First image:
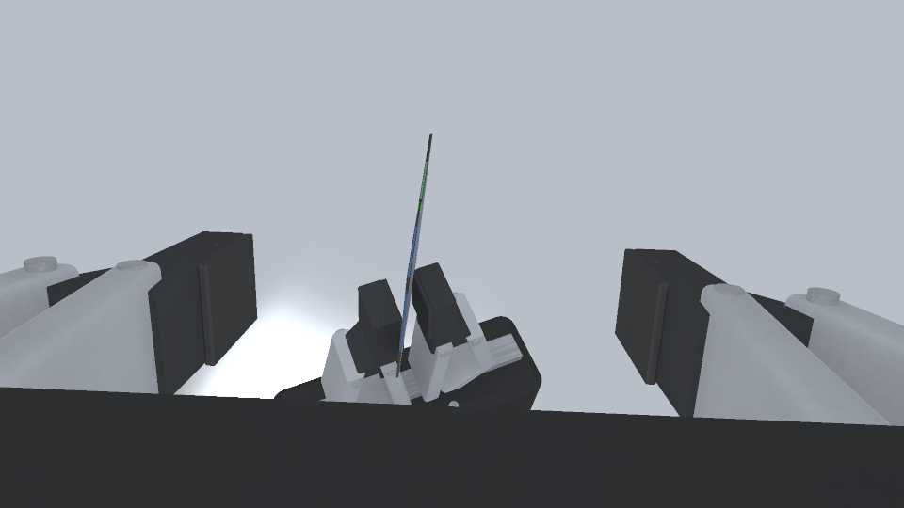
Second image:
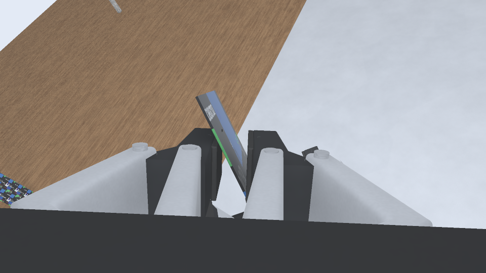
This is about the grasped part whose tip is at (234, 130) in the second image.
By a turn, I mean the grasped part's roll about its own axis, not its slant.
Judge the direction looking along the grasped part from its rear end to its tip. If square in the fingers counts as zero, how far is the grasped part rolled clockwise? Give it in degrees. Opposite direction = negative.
-28
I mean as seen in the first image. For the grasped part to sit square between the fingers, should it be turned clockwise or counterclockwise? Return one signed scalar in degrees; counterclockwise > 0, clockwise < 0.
28
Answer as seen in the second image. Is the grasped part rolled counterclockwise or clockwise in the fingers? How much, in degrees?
28 degrees counterclockwise
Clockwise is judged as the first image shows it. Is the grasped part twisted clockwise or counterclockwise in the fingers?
Clockwise
